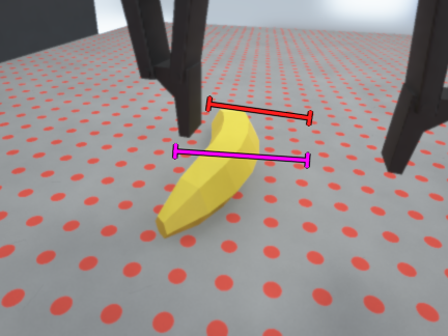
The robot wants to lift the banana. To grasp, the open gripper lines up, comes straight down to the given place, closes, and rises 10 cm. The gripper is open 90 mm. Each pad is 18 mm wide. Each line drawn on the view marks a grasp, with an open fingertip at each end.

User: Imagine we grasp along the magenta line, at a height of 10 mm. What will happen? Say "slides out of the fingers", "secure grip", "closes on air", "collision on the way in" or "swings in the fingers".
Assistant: secure grip
